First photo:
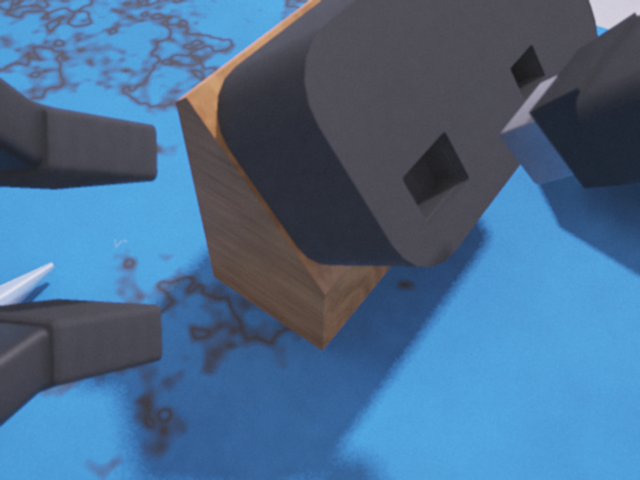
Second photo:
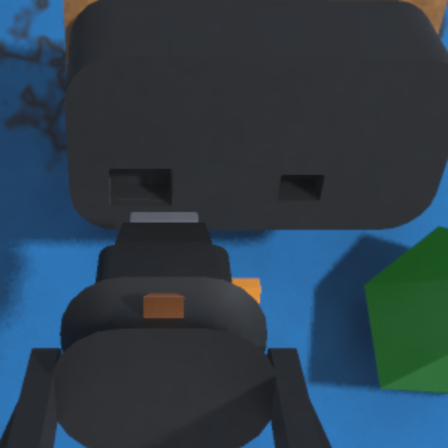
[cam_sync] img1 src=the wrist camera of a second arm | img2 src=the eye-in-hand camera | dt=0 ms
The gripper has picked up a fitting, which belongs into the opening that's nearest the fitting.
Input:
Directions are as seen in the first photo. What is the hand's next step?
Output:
Tilt the fitting's rear end 9° toward the bottom of the picture and 8° away from the viewer, pivoting on its tip. Shift the fitting 5 mm toward the bottom of the picture and 2 mm toward the viewer. Then slide it straight in.

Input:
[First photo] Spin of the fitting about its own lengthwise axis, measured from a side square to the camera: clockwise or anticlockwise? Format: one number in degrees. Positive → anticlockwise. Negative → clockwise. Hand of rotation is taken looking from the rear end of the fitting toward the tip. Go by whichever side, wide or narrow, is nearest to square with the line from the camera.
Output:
23
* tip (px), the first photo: (536,134)
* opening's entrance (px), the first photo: (437,178)
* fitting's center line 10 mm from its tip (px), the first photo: (586,115)
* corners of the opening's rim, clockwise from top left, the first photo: (444,130), (470,178), (430,227), (401,178)
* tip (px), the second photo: (163,232)
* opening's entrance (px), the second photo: (140,188)
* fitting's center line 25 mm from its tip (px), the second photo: (163,292)
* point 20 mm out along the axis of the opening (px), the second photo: (142,241)
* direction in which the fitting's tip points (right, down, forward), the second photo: [0.00, -0.54, 0.84]
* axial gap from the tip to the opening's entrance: 21 mm
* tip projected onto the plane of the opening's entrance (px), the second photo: (160,177)
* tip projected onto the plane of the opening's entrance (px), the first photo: (442,150)
